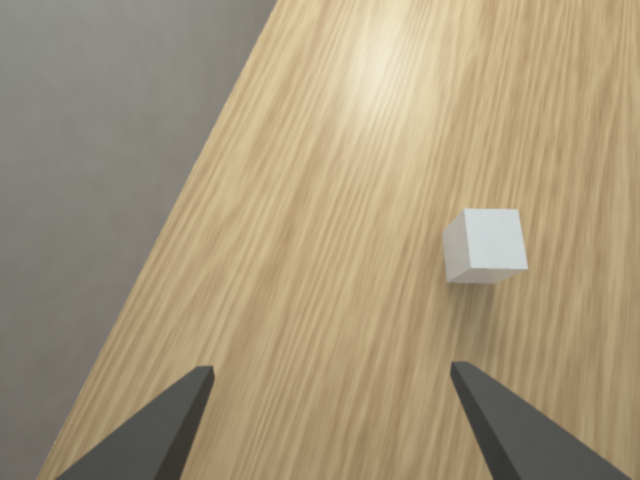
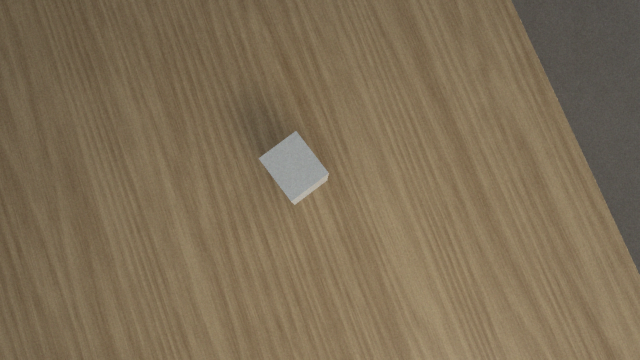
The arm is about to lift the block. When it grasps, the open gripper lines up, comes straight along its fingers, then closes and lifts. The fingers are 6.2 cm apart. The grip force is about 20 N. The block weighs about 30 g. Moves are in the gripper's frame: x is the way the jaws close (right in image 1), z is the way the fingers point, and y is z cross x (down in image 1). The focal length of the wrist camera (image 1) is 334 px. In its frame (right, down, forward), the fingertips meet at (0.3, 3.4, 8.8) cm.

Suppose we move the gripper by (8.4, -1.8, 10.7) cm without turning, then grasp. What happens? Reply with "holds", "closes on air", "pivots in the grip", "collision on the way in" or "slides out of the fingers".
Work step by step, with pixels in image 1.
Open fingertips: (425, 196) and (542, 193)
Their height above the table: 3.7 cm
Way in: clear.
Between the pads: nothing. They close 0.4 cm to the side of it.
Answer: closes on air

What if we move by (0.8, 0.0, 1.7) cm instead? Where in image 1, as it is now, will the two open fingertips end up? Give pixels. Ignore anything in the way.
(257, 331) and (459, 327)

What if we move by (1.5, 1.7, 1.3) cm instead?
(280, 383) and (477, 380)

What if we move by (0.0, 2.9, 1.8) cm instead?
(242, 399) and (423, 396)

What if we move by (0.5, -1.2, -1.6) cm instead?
(205, 381) and (509, 376)
